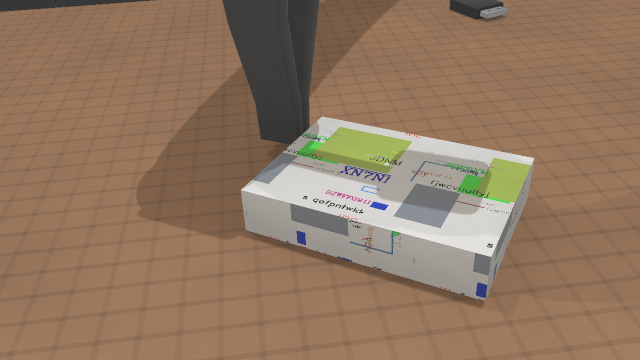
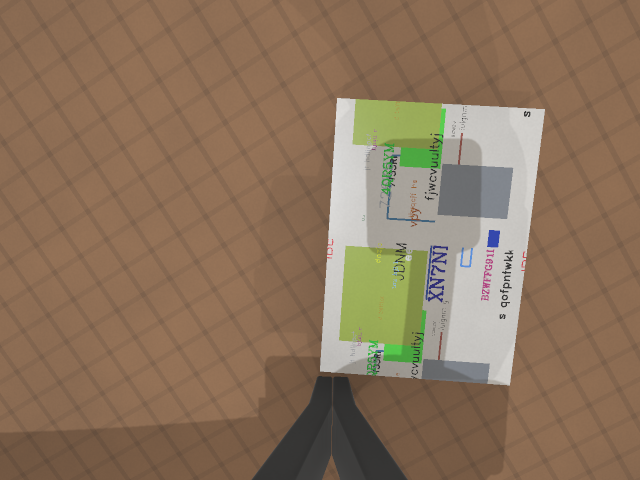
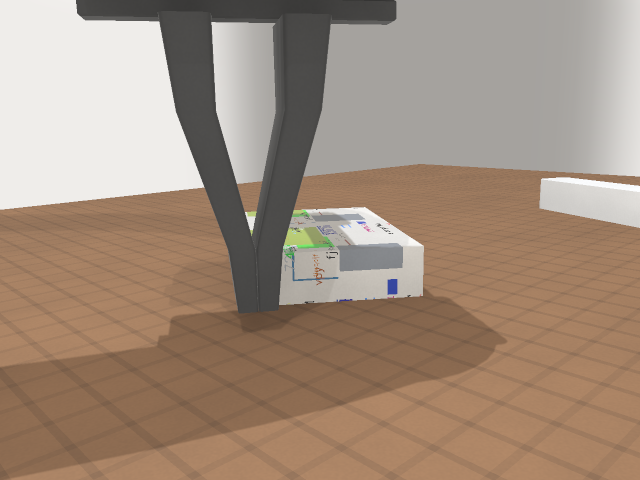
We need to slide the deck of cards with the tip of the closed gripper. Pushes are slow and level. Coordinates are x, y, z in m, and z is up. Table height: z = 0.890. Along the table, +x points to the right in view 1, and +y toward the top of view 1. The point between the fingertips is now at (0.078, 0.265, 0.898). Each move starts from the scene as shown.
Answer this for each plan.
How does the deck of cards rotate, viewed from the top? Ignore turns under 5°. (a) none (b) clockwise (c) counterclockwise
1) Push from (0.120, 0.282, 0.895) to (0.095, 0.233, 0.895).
c
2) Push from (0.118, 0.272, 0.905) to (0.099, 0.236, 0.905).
c
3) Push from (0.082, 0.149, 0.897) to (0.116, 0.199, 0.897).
a
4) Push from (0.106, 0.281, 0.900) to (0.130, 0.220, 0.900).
a
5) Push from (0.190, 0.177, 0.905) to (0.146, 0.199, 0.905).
a
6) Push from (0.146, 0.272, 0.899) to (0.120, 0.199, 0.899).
a
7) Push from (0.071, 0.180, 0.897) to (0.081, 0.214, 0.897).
b
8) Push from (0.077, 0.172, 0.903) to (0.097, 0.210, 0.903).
b
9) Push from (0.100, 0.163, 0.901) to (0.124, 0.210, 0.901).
a
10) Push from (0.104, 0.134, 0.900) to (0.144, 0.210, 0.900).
c
